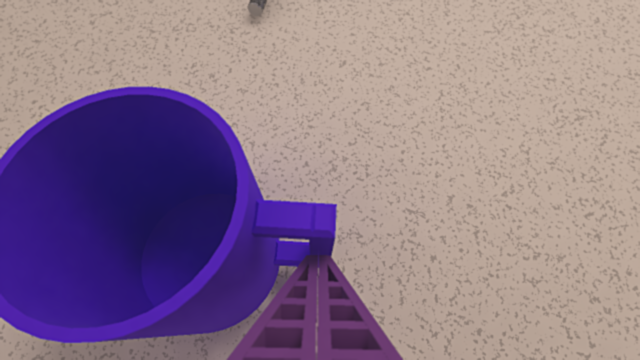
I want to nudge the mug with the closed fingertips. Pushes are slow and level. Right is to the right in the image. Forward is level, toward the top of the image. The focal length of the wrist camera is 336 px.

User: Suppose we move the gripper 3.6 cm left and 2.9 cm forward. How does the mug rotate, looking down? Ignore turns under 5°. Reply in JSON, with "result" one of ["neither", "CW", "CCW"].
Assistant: {"result": "CCW"}

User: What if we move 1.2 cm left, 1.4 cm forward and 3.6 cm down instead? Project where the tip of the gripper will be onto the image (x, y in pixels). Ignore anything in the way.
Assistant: (294, 255)

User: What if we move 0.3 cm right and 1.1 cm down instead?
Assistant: (323, 277)

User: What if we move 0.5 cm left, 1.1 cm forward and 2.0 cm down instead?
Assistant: (307, 256)

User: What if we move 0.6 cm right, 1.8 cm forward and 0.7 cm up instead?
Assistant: (331, 226)
